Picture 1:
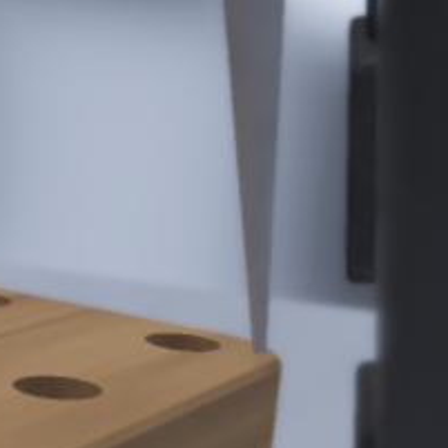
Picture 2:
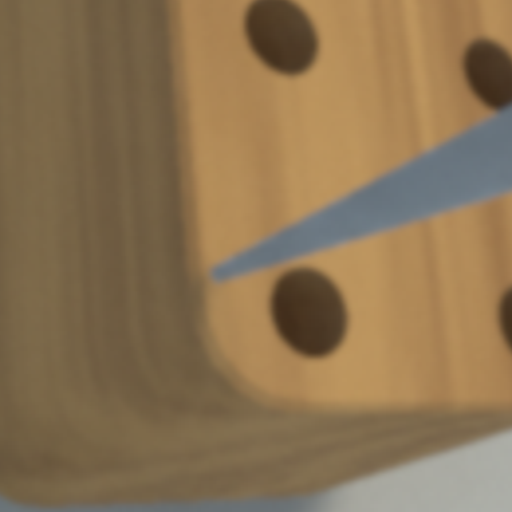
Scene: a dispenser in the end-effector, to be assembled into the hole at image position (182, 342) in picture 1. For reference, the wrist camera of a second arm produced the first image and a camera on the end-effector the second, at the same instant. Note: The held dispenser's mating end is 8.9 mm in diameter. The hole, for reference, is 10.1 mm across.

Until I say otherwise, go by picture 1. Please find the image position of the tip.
[259, 352]
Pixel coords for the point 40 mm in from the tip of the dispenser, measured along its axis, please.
[254, 23]
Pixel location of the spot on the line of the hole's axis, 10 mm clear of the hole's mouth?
[190, 267]
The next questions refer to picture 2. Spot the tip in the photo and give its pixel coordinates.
[217, 274]
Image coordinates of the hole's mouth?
[309, 312]
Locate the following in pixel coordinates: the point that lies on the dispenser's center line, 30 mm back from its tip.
[433, 183]
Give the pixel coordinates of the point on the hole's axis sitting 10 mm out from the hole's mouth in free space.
[367, 286]
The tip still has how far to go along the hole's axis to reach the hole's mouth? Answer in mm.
2 mm
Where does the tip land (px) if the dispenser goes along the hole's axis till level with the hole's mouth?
[209, 278]
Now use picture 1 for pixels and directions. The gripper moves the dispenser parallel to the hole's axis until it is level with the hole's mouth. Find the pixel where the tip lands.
[258, 363]
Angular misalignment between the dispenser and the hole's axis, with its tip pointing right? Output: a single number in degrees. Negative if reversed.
7
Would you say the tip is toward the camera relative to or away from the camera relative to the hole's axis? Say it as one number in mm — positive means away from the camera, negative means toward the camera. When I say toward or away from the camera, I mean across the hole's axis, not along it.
-8
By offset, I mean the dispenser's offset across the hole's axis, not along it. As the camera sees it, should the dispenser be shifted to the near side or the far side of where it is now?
the far side
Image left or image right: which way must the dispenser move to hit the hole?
Image left
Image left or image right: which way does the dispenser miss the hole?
Image right
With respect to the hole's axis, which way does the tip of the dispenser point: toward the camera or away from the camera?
toward
